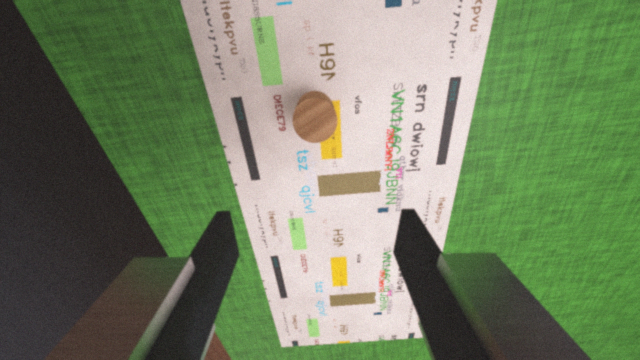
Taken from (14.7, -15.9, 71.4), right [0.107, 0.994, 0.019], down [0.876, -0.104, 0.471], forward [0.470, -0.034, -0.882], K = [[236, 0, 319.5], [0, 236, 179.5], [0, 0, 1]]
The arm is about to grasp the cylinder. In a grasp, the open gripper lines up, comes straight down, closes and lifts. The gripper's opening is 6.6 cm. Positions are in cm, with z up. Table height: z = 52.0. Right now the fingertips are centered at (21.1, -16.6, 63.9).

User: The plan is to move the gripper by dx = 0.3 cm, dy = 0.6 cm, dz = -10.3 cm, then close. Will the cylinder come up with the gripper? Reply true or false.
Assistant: false

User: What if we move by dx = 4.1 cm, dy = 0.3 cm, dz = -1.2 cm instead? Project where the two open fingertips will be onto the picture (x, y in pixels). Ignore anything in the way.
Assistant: (268, 278) and (392, 276)

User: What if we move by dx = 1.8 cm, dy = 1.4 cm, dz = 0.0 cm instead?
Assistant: (278, 262) and (426, 260)

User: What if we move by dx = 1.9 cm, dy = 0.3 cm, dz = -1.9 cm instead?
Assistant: (261, 237) and (389, 235)
